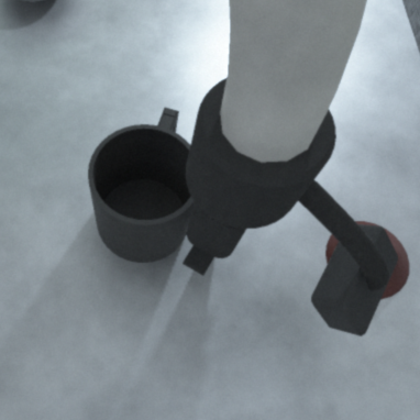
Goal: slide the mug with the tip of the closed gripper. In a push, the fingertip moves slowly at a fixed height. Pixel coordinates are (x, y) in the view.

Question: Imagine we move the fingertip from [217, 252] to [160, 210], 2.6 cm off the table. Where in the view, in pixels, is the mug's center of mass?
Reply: [145, 195]

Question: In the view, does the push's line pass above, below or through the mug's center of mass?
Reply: Through it

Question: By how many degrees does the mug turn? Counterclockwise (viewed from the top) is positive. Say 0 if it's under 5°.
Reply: 0
